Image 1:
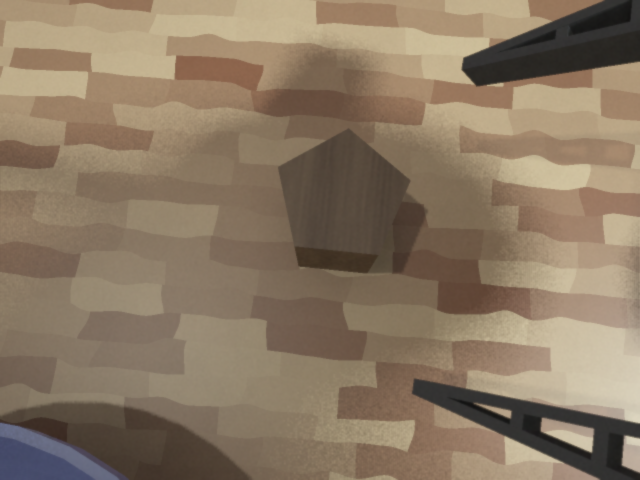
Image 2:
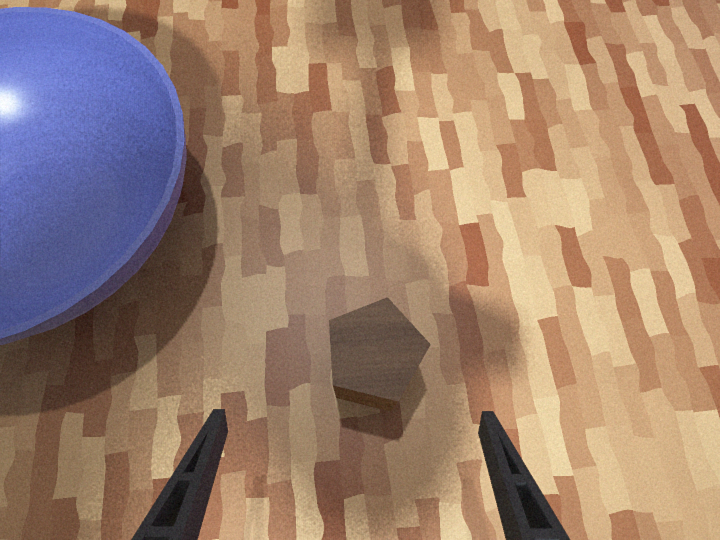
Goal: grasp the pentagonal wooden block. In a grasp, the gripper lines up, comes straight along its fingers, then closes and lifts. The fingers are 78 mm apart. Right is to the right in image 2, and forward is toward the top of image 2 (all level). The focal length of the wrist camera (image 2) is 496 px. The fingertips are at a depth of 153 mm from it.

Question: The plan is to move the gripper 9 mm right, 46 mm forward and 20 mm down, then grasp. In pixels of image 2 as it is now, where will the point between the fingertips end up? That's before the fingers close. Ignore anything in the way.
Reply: (378, 300)

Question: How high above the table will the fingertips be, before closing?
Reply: 38 mm

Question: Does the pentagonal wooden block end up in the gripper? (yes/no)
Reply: no

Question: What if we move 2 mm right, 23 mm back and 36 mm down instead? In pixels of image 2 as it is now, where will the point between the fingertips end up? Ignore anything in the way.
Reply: (358, 496)
